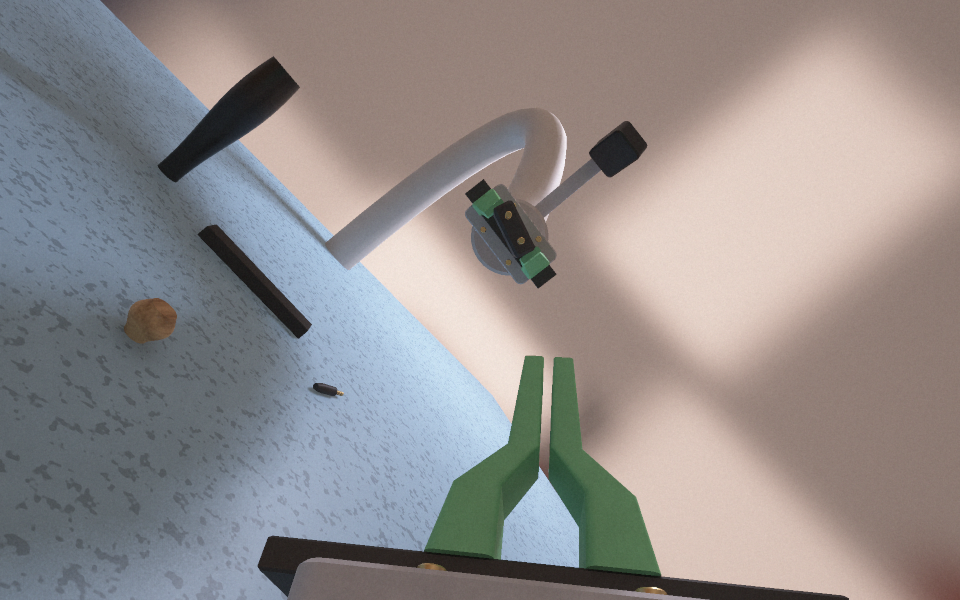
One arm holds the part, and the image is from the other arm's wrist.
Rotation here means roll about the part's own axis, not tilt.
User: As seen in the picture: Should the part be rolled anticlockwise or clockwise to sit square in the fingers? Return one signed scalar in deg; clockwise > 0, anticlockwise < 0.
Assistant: -11
